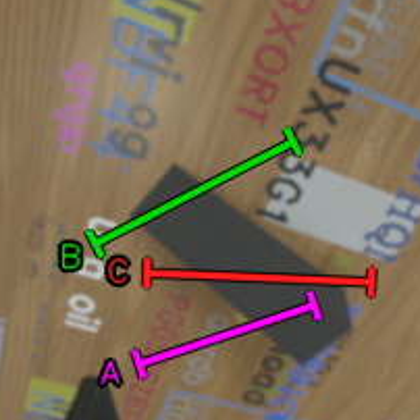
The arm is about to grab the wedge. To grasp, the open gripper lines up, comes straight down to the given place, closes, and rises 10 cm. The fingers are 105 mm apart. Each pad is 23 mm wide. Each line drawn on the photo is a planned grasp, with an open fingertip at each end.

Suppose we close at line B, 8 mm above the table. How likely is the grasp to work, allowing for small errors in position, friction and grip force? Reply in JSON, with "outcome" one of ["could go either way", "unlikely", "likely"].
{"outcome": "unlikely"}
